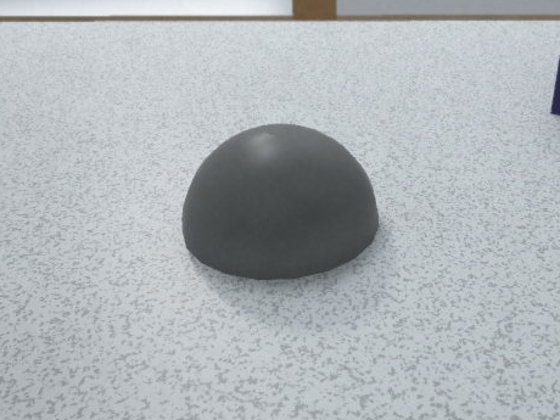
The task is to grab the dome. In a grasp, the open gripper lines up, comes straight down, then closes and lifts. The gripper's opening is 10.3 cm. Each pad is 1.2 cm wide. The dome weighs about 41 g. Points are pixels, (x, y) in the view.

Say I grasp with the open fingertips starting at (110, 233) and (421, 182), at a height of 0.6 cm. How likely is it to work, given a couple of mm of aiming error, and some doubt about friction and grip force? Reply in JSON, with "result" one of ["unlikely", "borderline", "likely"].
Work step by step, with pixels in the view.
Way in: clear.
The fingers overlap it by 2.6 cm from their tips.
Width at the pads: 6.1 cm
Once gripped, the pads press on it about 15° from head-on.
Weight: about 41 g
Center of mass: (279, 188), 0.0 cm horizontally from the middle of where it's gripped
The pads can hold that.
Answer: {"result": "likely"}
